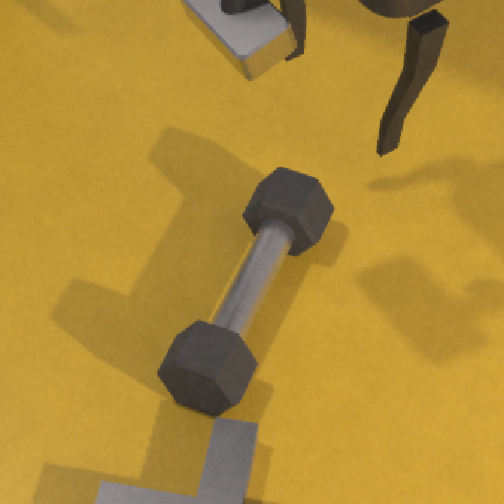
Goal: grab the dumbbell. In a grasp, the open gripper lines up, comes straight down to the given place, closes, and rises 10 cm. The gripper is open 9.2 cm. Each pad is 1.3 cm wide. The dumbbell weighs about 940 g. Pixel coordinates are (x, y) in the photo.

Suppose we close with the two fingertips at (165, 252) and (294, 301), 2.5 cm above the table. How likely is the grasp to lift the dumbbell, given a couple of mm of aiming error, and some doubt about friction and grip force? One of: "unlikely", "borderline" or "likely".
borderline
